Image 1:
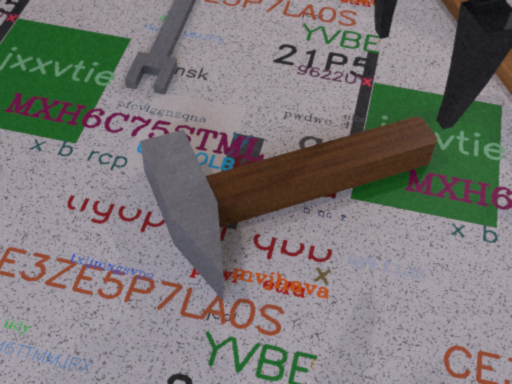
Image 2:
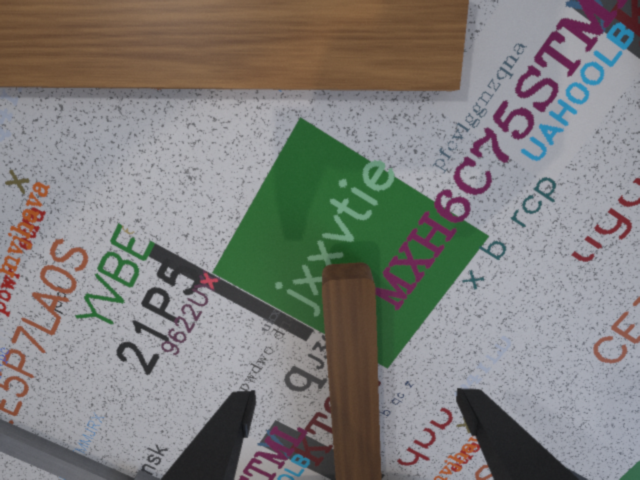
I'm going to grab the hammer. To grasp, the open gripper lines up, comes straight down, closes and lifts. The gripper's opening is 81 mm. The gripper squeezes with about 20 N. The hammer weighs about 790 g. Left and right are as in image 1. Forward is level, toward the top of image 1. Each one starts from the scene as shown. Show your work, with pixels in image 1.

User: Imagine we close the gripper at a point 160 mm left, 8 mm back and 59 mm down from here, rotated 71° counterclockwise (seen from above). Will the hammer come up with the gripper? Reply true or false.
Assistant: Open fingertips: (112, 142) and (227, 143)
Their height above the table: 21 mm
Way in: clear.
The fingers overlap it by 11 mm from their tips.
They meet a corner or a slope.
That's too steep for friction to hold.
Answer: false

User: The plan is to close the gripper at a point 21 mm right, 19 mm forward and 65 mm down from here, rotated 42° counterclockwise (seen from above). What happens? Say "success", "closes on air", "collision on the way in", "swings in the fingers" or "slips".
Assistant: Open fingertips: (368, 106) and (472, 146)
Their height above the table: 15 mm
Way in: clear.
The fingers overlap it by 9 mm from their tips.
They meet a corner or a slope.
That's too steep for friction to hold.
Answer: slips
